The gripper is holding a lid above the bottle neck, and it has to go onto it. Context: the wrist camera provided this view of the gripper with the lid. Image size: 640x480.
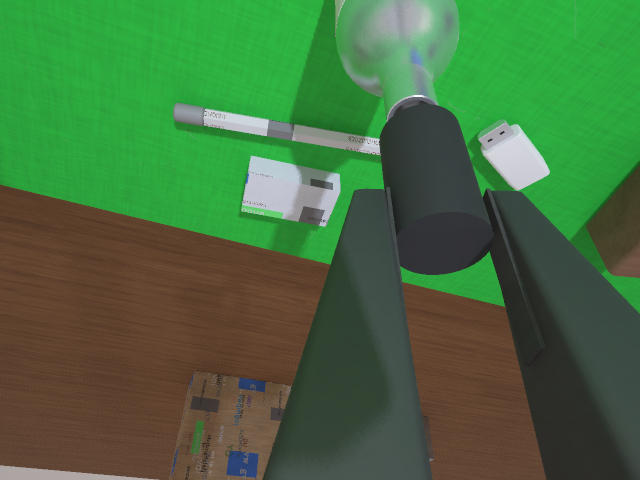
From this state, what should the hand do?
It's lined up and straight, so guide it straight on.
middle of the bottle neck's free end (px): (413, 119)
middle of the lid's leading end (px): (419, 138)
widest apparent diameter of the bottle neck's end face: 55 px
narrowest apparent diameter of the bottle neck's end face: 43 px
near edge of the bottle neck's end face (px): (408, 96)
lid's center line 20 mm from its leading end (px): (432, 202)
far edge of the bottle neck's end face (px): (417, 139)
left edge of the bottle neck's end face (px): (387, 126)
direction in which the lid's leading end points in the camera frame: [0.02, -0.77, 0.64]
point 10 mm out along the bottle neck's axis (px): (418, 146)
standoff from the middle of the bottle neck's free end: 7.1 mm
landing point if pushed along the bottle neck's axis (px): (415, 119)
